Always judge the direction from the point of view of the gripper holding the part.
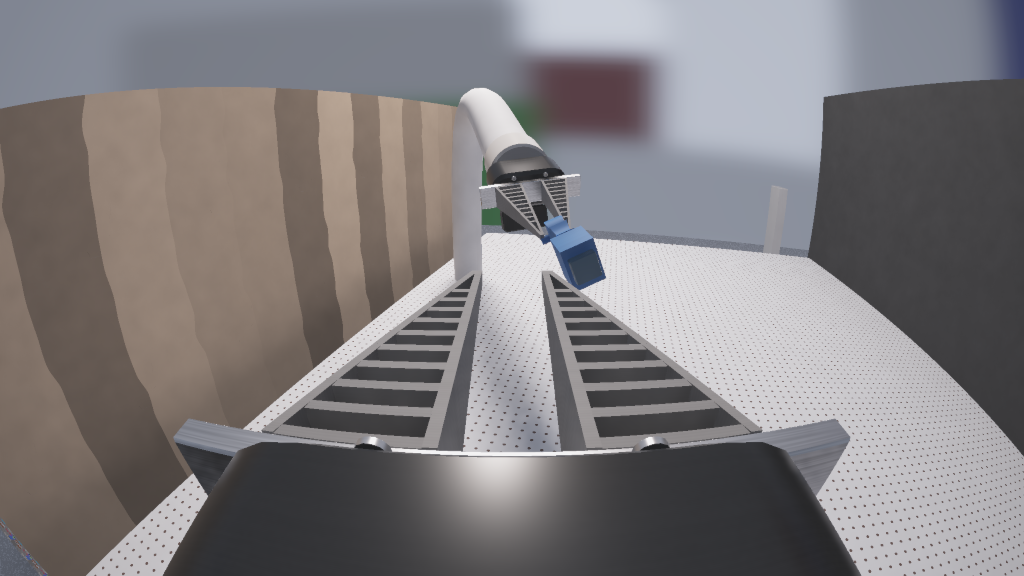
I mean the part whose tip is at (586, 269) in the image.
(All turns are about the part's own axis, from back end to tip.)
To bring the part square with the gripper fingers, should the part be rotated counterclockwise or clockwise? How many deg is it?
16° counterclockwise
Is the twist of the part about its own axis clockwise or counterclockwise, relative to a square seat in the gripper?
Clockwise
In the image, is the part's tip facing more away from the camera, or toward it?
Toward
